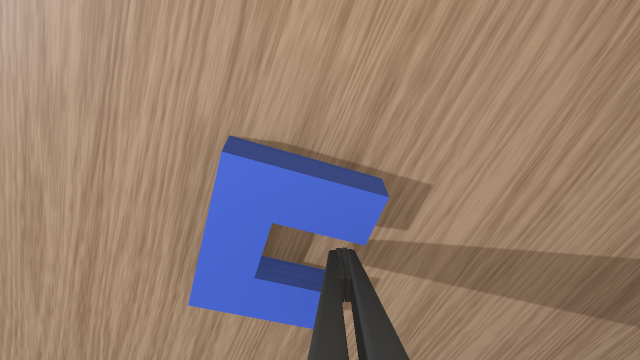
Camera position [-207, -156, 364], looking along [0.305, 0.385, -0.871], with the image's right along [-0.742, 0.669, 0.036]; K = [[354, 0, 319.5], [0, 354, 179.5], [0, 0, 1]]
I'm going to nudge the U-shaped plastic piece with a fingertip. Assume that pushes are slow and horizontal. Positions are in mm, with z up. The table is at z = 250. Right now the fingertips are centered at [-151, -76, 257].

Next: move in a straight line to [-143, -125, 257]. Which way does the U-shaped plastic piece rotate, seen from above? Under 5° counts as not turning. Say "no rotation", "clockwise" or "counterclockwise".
counterclockwise
